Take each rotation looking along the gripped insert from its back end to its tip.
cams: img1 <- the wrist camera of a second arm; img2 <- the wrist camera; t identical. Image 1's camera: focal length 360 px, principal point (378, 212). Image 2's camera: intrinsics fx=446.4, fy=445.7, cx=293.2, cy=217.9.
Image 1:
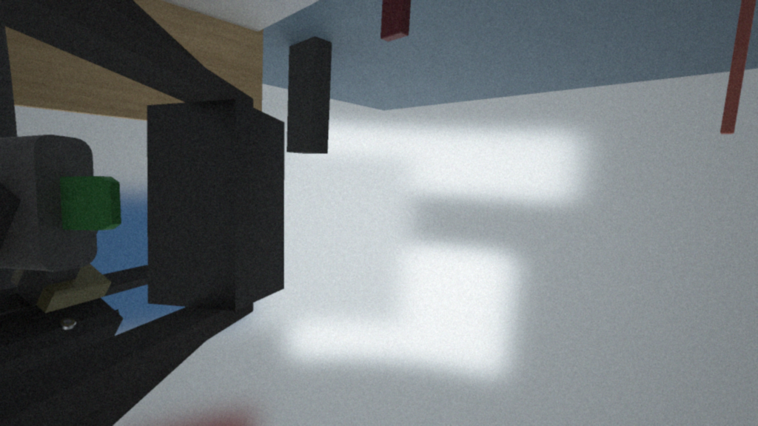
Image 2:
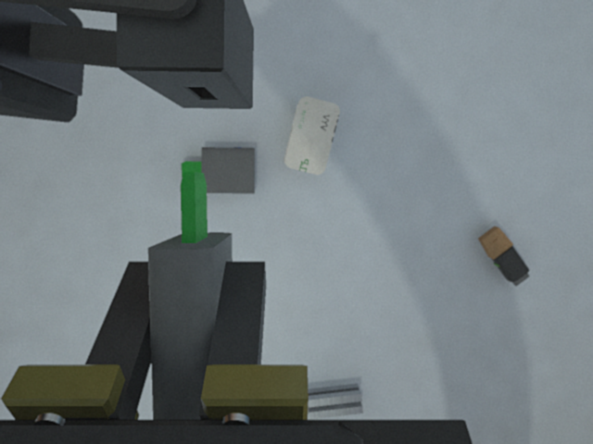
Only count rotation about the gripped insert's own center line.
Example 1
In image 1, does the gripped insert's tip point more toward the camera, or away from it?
Toward

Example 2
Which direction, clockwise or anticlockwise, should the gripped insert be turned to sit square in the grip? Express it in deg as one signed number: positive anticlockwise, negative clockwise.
0.0
